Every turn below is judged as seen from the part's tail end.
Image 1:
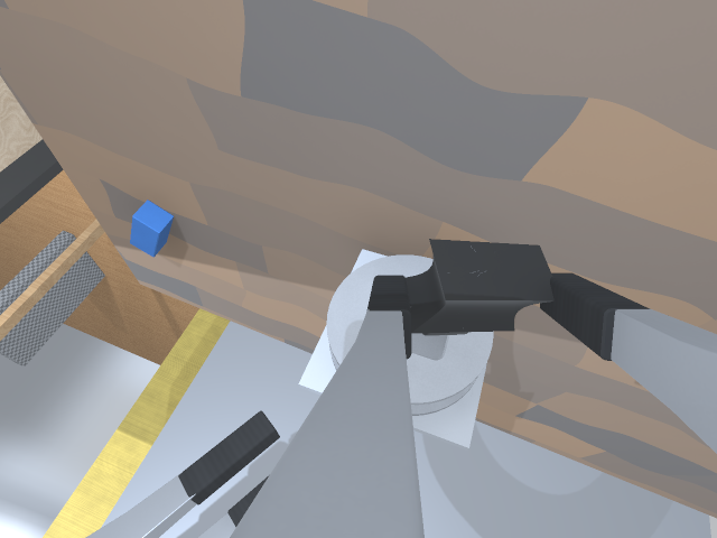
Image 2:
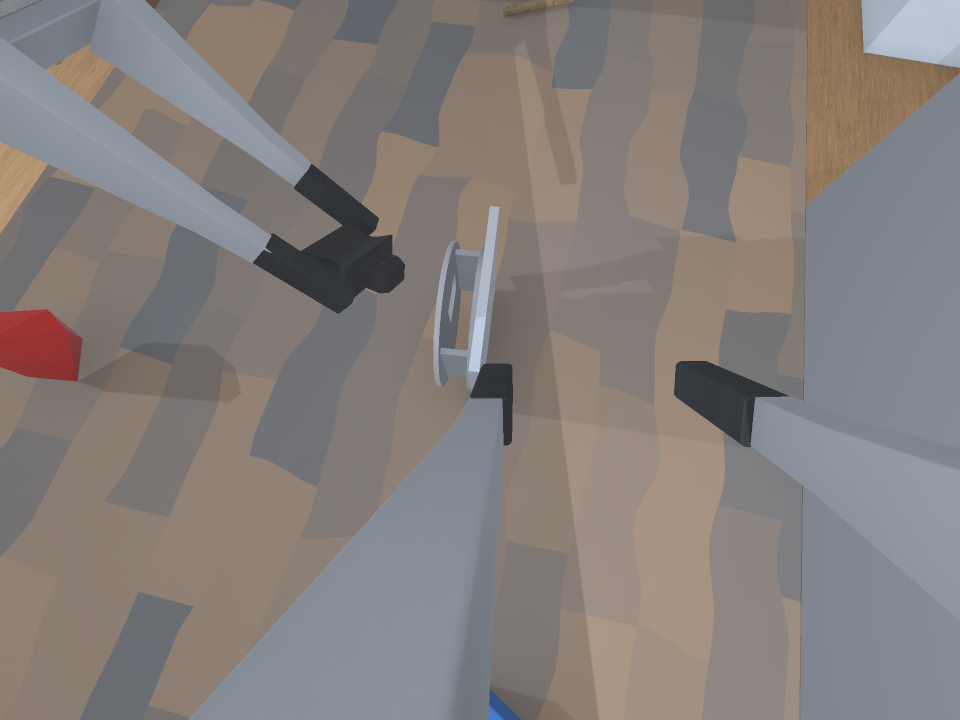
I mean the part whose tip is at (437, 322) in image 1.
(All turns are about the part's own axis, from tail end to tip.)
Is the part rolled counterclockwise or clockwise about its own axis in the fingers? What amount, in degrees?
Counterclockwise, 10°
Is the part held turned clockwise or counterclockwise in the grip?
Counterclockwise
